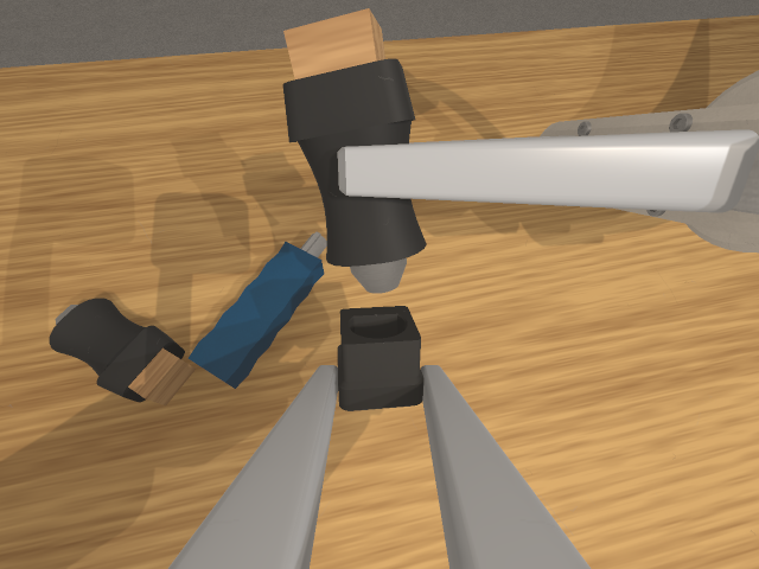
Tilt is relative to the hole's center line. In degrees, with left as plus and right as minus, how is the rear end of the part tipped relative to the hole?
+10°
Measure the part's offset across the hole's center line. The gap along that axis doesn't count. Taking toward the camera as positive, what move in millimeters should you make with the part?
2.0 mm
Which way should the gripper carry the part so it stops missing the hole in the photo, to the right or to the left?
It should carry it to the left.
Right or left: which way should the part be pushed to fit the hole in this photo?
It should be pushed to the left.
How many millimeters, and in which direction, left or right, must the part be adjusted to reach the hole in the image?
1.5 mm, left
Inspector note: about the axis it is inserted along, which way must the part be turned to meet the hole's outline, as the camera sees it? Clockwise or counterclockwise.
counterclockwise
